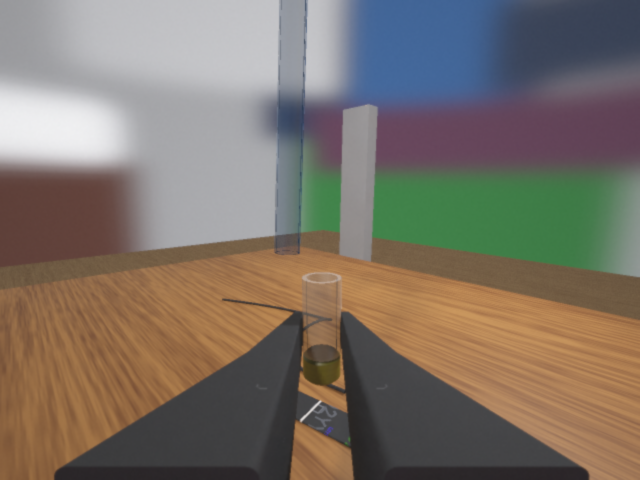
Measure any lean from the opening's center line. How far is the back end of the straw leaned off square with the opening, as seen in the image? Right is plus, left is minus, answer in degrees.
2°
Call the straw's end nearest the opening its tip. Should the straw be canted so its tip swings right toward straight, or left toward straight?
Right
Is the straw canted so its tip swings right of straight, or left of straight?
Left
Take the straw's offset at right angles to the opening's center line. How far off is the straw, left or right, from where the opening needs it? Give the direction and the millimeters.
14 mm left
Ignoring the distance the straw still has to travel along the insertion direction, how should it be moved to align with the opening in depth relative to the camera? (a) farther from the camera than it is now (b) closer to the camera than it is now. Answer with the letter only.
b
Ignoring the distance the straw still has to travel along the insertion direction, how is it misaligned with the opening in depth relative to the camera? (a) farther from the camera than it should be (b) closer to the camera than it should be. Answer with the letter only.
a
